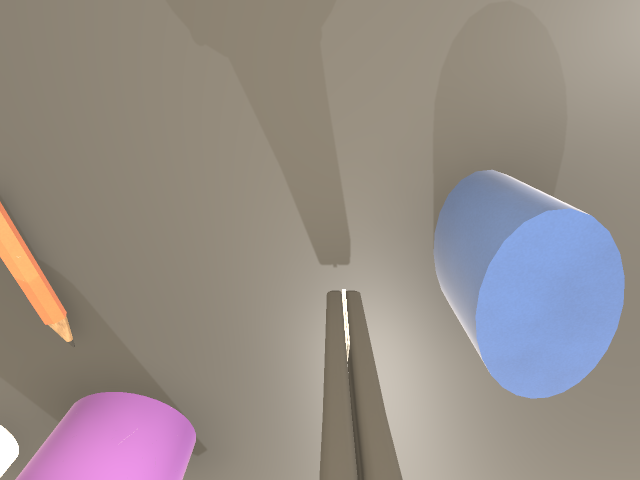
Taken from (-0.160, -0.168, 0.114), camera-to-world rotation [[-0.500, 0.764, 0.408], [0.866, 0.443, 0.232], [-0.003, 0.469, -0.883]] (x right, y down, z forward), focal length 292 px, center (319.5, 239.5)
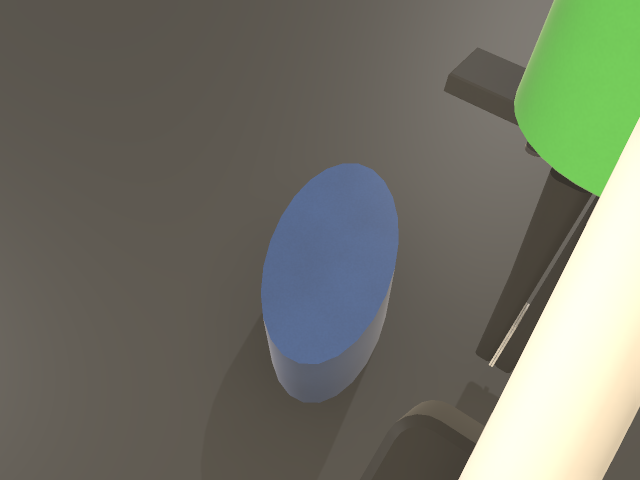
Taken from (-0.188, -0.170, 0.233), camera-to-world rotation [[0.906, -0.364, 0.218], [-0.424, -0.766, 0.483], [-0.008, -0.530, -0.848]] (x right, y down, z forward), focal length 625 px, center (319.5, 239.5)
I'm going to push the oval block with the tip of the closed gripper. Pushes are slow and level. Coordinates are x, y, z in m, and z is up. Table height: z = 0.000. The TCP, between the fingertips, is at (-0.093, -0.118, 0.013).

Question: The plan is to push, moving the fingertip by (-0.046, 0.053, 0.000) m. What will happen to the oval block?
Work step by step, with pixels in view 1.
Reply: The push goes from (342, 298) to (508, 273).
In view 1, it goes mostly right.
The center of mass is at (512, 285). Projected to the push's height, it's at (501, 274).
The push's line passes through the center of mass.
Pushing right, through the center of mass, slides it with almost no turn.
Answer: It slides along with almost no turn.
